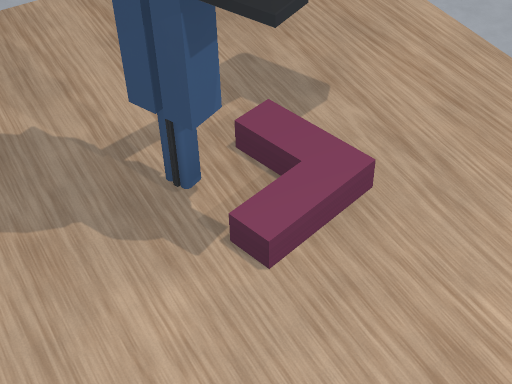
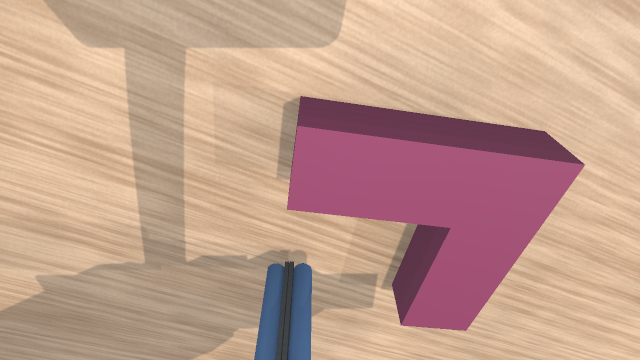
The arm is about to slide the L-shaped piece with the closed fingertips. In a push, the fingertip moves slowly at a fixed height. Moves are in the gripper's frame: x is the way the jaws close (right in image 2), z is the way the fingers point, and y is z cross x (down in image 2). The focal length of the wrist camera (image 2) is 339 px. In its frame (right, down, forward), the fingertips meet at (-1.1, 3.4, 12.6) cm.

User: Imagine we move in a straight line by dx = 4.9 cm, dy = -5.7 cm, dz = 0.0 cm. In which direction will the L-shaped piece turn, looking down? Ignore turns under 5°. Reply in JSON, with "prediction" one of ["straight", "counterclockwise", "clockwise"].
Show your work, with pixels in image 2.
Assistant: The push goes from (290, 272) to (459, 135).
In image 2, it goes mostly right.
The center of mass is at (434, 213). Projected to the push's height, it's at (431, 207).
The push's line passes above the center of mass.
Pushing right, above the center of mass, turns it clockwise.
Answer: {"prediction": "clockwise"}

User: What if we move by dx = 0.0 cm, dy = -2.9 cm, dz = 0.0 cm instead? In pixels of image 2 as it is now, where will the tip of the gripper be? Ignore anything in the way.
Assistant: (285, 211)

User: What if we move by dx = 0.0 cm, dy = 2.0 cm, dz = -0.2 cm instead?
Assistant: (292, 308)

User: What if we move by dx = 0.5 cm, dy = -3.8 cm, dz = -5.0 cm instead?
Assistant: (292, 352)
